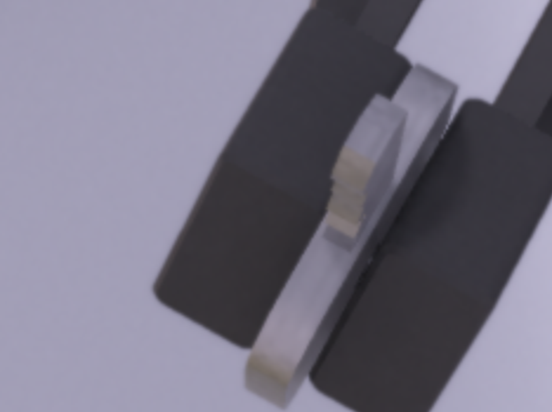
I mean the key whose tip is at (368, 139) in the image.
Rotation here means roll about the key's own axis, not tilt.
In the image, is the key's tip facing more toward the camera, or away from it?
toward
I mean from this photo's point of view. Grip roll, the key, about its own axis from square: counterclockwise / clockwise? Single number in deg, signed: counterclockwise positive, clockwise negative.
0
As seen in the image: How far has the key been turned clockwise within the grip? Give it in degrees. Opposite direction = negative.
0
